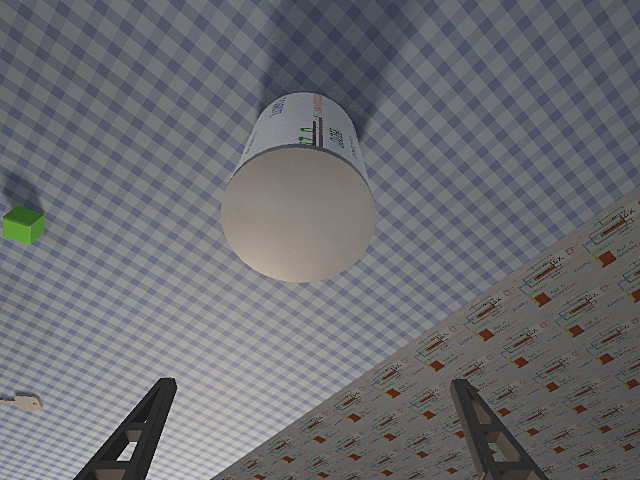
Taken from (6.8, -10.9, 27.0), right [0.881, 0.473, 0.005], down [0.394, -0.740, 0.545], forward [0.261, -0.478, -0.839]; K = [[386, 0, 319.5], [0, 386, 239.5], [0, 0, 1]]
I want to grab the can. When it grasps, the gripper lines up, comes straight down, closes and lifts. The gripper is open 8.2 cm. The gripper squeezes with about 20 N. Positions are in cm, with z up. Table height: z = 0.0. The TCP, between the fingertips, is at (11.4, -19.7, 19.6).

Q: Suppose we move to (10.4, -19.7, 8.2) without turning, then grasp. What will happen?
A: It's held firmly, and lifts cleanly.

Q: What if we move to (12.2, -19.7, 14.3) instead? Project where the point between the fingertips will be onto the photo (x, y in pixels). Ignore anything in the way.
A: (333, 281)

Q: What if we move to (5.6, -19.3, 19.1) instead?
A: (129, 296)

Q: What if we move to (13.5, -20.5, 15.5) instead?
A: (351, 323)

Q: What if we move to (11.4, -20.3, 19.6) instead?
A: (303, 395)

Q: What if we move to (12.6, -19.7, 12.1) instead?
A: (338, 254)

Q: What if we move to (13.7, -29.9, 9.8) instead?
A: (274, 354)

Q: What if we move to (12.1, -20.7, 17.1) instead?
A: (319, 346)
